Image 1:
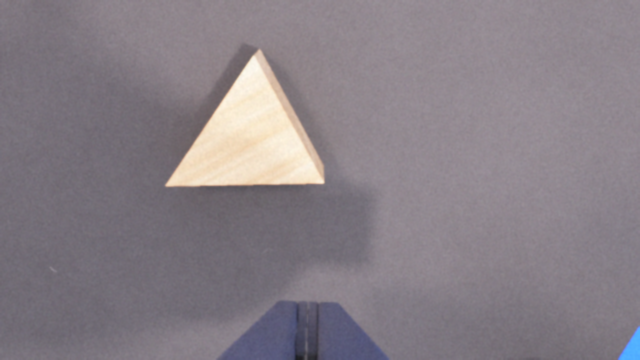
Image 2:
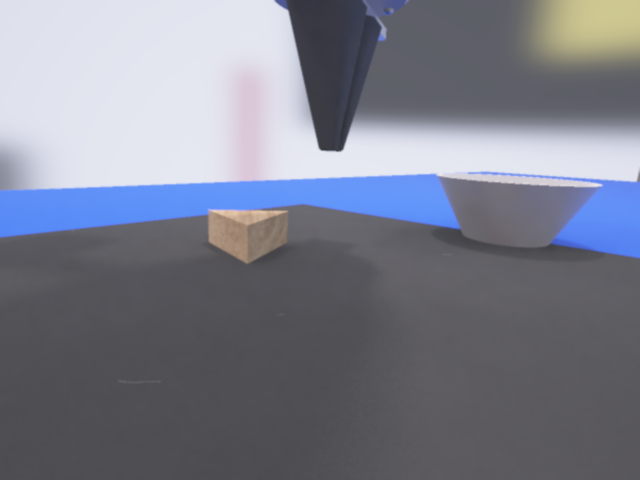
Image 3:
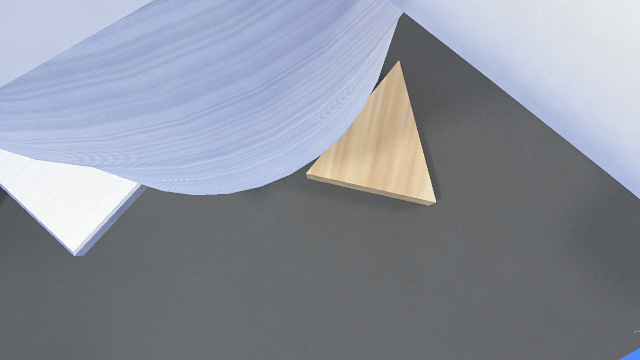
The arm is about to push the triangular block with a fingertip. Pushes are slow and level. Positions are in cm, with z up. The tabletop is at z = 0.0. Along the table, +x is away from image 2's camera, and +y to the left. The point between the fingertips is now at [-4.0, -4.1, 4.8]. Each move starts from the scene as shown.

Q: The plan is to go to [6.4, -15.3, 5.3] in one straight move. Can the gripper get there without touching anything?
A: Yes

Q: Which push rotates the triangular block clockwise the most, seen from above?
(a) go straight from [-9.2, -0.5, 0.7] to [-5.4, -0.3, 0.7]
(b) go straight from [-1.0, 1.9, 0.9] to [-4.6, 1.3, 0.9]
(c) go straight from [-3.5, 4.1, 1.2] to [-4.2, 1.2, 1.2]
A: (c)

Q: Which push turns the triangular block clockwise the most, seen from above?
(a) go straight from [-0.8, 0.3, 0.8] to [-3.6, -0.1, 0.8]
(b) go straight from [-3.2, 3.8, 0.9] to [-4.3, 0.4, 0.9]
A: (b)

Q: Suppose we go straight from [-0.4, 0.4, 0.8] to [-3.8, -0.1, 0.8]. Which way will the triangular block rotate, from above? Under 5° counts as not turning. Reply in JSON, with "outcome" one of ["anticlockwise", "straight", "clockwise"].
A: {"outcome": "straight"}

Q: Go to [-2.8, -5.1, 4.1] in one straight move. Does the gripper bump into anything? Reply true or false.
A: false

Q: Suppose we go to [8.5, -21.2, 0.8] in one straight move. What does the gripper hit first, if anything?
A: The bowl
